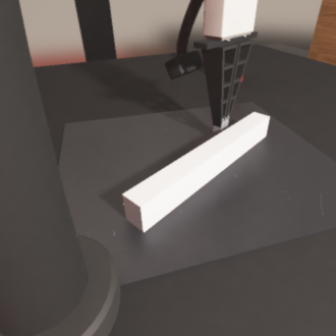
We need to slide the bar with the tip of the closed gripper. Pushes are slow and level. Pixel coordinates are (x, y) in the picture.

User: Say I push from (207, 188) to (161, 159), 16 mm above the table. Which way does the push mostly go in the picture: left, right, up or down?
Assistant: left

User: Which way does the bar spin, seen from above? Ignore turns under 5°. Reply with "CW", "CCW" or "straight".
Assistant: CW
